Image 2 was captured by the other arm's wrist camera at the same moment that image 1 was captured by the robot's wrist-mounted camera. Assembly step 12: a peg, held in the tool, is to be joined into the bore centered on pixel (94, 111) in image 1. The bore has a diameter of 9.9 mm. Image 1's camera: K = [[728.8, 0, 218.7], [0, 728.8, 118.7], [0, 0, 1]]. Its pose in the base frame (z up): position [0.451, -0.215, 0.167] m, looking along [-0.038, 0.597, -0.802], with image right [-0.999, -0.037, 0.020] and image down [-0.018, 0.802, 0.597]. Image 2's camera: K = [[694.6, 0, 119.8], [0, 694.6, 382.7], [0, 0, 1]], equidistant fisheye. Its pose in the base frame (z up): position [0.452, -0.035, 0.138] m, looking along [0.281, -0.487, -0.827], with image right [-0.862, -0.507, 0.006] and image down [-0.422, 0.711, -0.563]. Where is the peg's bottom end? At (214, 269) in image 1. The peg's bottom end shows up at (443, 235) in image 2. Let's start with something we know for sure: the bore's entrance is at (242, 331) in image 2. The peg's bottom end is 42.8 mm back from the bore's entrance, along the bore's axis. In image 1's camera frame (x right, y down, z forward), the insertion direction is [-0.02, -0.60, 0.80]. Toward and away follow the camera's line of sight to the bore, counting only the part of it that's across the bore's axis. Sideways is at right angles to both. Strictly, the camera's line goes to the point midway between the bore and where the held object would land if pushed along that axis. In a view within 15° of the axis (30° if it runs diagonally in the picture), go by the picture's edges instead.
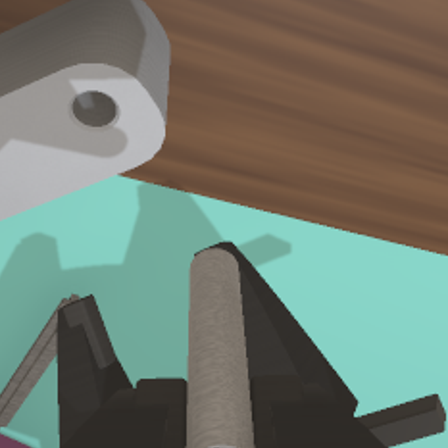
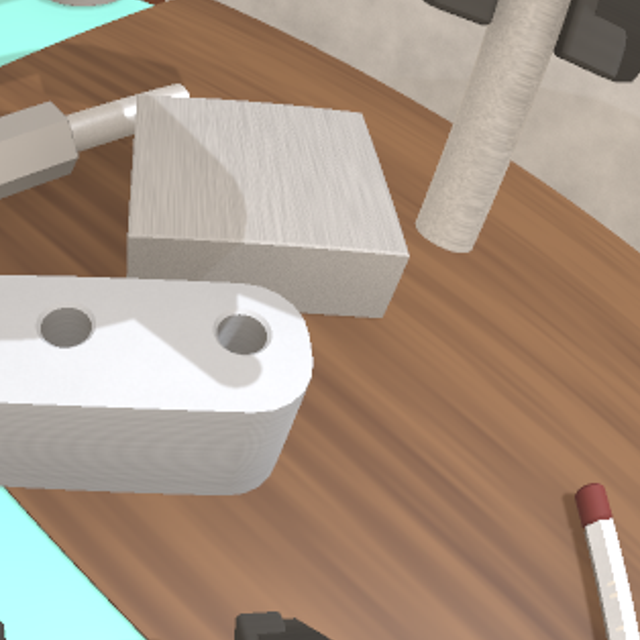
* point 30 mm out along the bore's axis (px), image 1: (75, 204)
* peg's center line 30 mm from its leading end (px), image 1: (218, 387)
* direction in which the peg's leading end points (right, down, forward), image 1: [-0.03, -0.37, 0.93]
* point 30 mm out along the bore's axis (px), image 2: (268, 215)
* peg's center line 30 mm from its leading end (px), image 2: (521, 34)
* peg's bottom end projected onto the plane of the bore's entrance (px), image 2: (361, 402)
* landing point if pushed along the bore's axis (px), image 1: (211, 126)
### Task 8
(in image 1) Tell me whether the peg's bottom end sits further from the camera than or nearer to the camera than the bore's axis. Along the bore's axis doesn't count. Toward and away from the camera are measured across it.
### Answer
further
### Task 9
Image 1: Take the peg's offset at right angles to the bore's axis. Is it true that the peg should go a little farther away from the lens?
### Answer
No
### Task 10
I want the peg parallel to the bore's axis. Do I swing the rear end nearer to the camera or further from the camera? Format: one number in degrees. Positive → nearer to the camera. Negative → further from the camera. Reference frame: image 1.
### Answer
-15
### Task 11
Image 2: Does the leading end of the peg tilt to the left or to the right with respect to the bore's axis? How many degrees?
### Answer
left, 1 degree
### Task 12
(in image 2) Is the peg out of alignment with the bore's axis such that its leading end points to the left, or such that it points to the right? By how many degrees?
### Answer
left, 1 degree
